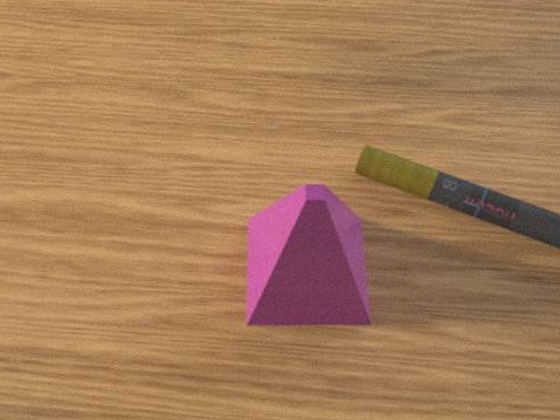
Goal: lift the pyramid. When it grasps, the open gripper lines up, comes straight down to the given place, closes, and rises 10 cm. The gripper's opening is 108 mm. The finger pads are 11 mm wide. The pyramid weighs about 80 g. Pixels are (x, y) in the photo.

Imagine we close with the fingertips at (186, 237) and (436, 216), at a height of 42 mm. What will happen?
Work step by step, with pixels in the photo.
Way in: clear.
The fingers overlap it by 26 mm from their tips.
Width at the pads: 26 mm
Once gripped, the pads press on it about 20° from head-on.
Weight: about 80 g
Center of mass: (308, 250), 1 mm horizontally from the middle of where it's gripped
The pads can hold that.
Answer: It's held firmly, and lifts cleanly.
